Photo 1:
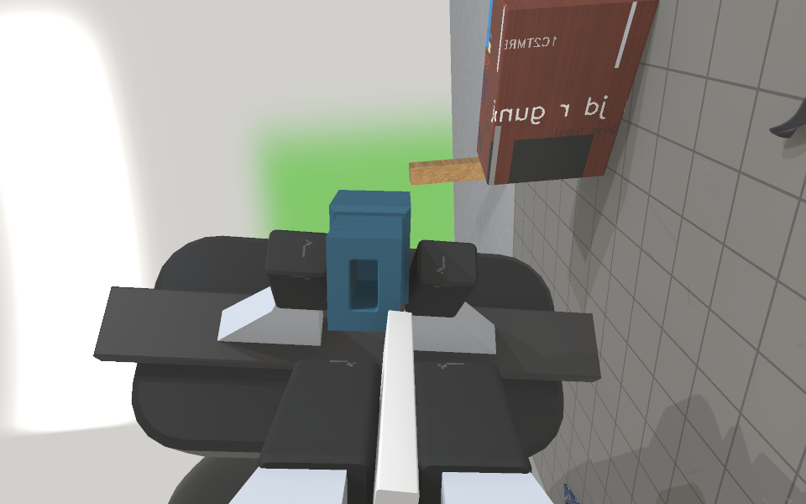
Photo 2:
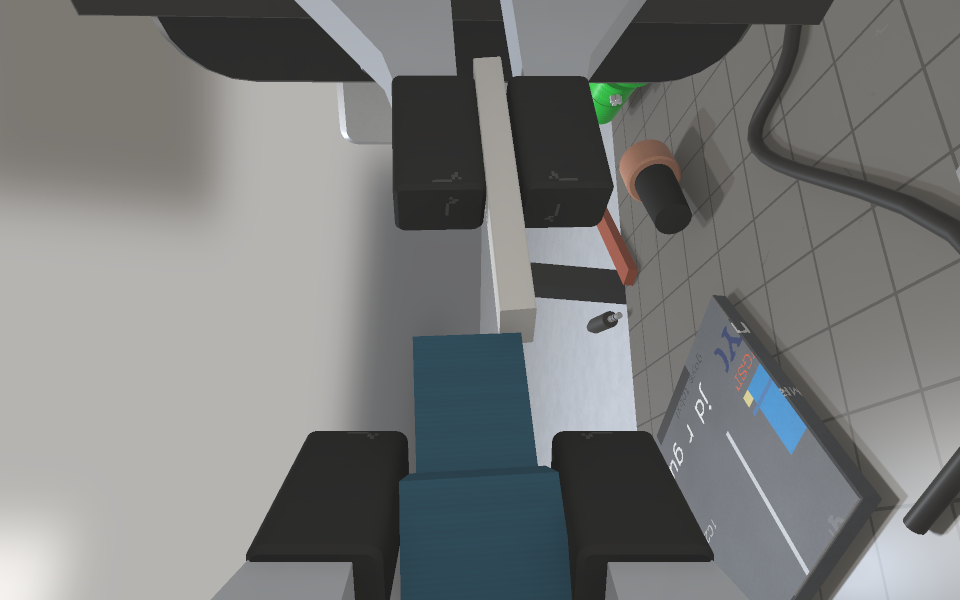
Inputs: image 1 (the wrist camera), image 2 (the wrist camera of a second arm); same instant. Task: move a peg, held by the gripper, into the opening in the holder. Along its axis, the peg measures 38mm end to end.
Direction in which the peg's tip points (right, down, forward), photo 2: [0.08, 0.86, -0.51]
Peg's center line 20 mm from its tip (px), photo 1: [395, 408]
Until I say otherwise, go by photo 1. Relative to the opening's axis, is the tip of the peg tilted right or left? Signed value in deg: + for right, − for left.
0
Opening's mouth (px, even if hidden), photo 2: [463, 365]
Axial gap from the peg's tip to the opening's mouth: 0.6 mm
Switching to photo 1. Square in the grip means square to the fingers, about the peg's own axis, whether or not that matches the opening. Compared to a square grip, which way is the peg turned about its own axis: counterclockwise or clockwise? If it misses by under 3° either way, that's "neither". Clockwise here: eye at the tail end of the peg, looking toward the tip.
Clockwise
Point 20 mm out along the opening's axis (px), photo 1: [351, 347]
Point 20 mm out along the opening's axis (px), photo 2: [453, 224]
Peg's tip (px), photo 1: [397, 333]
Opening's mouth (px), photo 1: [363, 285]
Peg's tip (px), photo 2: [517, 327]
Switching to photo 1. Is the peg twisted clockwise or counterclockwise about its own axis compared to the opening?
Clockwise
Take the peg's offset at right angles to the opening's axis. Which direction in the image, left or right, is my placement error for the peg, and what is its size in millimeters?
Right, 5.9 mm
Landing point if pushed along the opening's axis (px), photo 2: [518, 332]
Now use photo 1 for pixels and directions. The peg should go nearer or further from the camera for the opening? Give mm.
Nearer, 7.1 mm.
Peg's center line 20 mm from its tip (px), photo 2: [499, 181]
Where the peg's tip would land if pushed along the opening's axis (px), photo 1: [397, 331]
